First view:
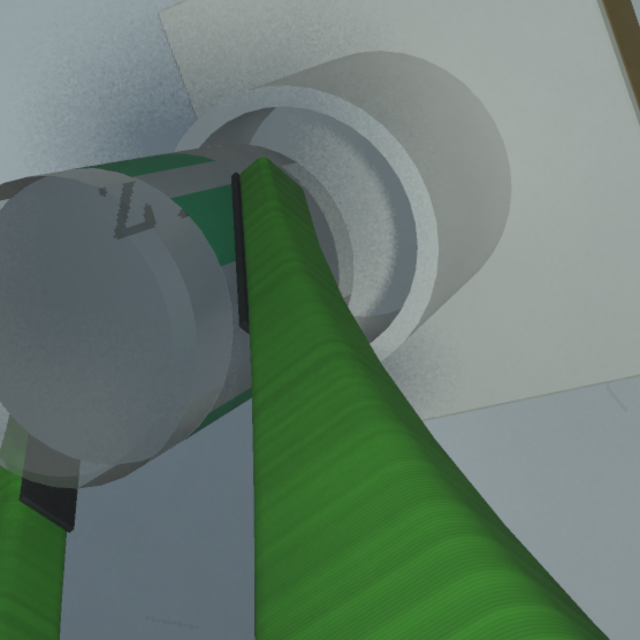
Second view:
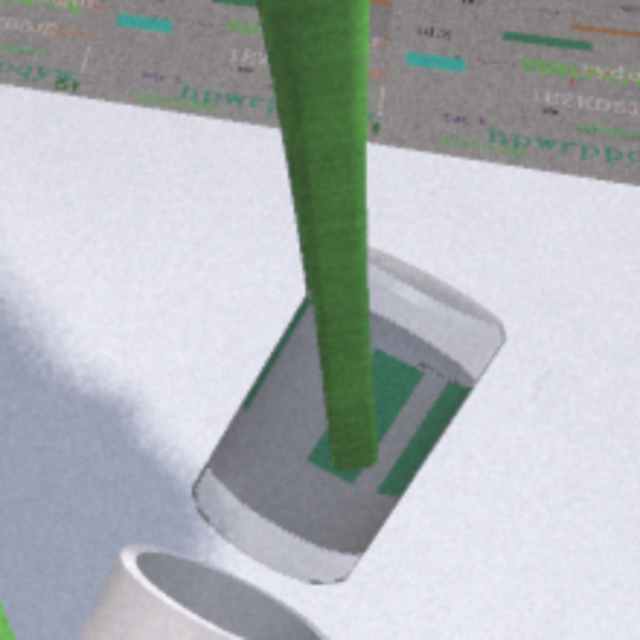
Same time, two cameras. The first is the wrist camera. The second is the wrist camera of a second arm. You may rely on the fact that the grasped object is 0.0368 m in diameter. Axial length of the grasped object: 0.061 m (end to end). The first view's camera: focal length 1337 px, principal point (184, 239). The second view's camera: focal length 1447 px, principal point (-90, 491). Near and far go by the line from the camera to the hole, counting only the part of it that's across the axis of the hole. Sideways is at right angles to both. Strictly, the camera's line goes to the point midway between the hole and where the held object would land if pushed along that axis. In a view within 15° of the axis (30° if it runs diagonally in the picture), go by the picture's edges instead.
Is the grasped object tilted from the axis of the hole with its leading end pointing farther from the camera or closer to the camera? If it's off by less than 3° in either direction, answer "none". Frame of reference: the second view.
farther
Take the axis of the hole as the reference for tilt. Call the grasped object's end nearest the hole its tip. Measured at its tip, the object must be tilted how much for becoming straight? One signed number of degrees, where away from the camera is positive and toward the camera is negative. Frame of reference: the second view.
-6°
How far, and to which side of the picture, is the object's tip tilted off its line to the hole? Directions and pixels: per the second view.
5° to the left
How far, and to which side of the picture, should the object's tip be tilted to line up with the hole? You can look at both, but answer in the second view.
5° to the right
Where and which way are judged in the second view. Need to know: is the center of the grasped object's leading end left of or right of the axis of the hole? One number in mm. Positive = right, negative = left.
0.5
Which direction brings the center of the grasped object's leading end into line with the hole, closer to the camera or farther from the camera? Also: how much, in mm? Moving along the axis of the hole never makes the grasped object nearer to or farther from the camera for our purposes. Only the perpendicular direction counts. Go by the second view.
1.0 mm closer
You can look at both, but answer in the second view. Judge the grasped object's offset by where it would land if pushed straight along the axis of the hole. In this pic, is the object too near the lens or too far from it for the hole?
Too far
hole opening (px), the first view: (291, 236)
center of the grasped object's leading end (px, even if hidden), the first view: (244, 261)
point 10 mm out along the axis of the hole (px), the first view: (265, 252)
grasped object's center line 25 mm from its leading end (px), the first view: (175, 287)
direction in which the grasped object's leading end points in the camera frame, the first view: [0.42, -0.13, 0.90]
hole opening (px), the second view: (229, 602)
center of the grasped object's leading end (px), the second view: (265, 537)
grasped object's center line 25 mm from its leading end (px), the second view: (328, 437)
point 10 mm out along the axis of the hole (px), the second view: (250, 561)
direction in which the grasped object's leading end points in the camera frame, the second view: [-0.41, 0.82, 0.39]
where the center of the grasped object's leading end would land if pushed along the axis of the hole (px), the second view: (231, 602)
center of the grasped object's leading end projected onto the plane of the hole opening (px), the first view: (285, 236)
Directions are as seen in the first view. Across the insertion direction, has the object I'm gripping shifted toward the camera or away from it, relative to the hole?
It has shifted away from the camera.
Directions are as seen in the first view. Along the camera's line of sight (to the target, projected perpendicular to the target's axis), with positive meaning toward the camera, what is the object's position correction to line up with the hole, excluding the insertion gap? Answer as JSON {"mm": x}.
{"mm": 0.9}
